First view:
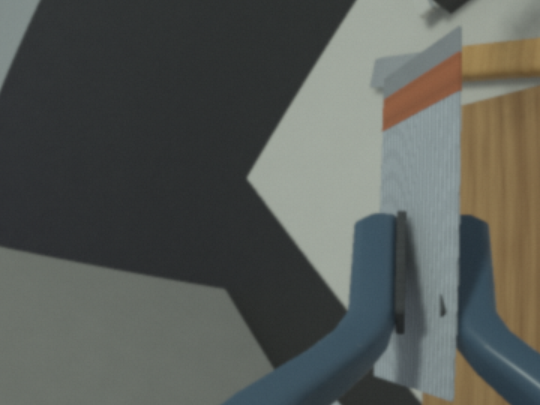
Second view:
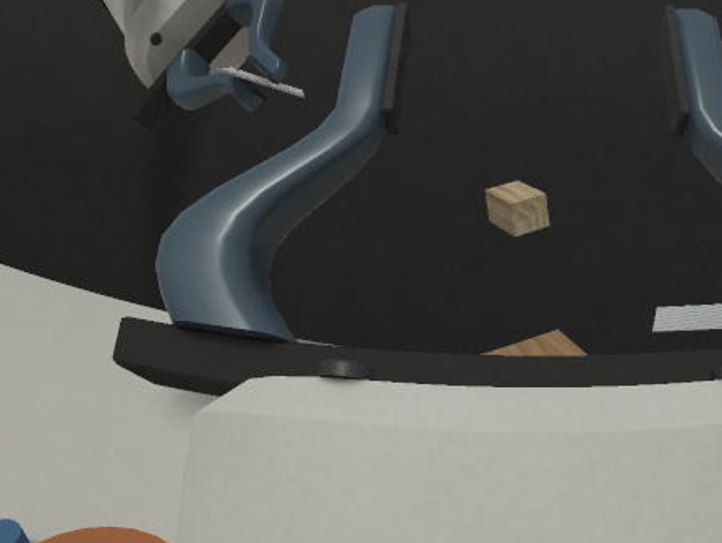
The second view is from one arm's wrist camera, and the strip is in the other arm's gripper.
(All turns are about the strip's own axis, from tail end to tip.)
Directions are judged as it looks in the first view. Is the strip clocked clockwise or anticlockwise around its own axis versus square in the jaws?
Clockwise
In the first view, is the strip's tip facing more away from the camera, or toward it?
Away
